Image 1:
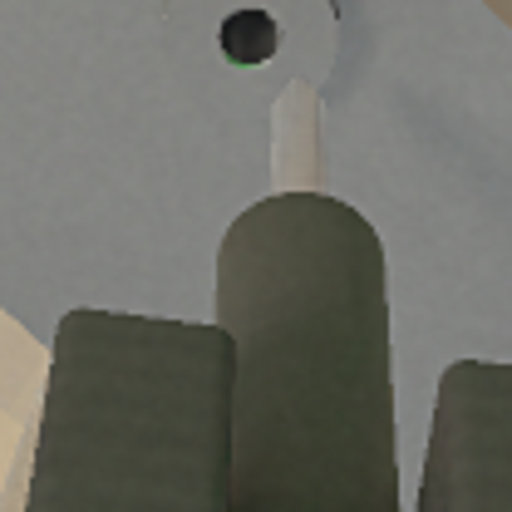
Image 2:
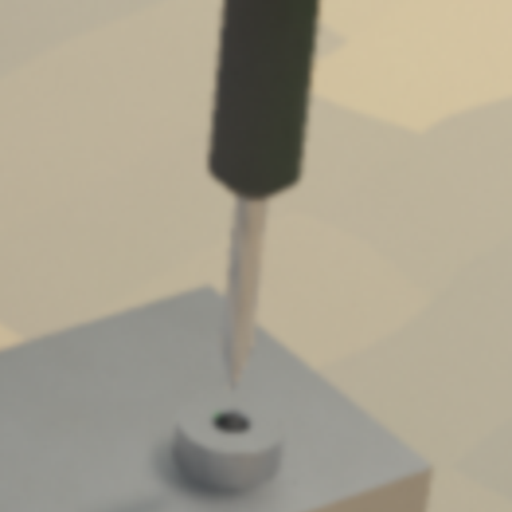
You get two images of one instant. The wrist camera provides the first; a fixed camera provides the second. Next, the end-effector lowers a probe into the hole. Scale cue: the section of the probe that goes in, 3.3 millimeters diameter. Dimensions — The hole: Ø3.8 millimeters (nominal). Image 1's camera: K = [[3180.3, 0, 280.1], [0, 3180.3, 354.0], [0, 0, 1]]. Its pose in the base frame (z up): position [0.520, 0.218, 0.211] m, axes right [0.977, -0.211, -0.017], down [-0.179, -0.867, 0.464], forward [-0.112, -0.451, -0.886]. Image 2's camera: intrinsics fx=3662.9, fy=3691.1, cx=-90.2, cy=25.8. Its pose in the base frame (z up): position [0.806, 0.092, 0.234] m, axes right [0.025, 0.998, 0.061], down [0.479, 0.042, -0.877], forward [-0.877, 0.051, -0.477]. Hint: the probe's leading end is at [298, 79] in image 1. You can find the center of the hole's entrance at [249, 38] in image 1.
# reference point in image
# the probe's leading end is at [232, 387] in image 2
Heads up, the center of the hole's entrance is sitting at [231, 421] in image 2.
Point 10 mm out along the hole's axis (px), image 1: [245, 100]
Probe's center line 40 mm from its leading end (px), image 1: [302, 399]
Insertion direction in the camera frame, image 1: [0.02, -0.46, 0.89]
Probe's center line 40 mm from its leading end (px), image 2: [268, 36]
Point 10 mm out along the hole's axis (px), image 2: [241, 338]
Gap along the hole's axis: 6 mm
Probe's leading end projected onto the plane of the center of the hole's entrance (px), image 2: [225, 438]
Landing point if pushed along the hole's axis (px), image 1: [300, 41]

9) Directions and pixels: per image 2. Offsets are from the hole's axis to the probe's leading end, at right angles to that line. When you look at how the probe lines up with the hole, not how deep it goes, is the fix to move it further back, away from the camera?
Yes

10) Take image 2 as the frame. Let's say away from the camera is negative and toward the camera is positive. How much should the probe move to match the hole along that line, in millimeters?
-3 mm

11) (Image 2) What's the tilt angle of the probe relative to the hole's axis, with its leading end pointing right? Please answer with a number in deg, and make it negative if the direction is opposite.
+1

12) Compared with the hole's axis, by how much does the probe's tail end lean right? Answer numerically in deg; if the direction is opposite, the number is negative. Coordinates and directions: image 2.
-1

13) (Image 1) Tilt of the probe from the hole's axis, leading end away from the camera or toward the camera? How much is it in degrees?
Toward, 1 degree
